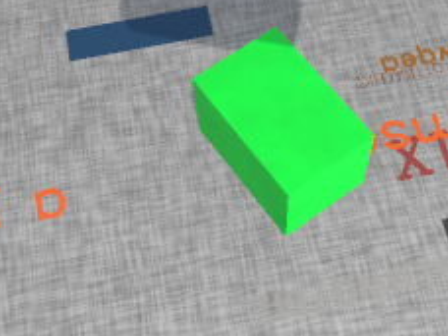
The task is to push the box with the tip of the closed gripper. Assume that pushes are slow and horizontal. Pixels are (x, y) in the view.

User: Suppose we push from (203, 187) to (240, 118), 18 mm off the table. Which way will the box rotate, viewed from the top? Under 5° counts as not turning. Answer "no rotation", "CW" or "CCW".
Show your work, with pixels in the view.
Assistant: In the view, it goes mostly up.
The center of mass is at (280, 132). Projected to the push's height, it's at (280, 137).
The push's line passes left of the center of mass.
Pushing up, left of the center of mass, turns it clockwise.
Answer: CW
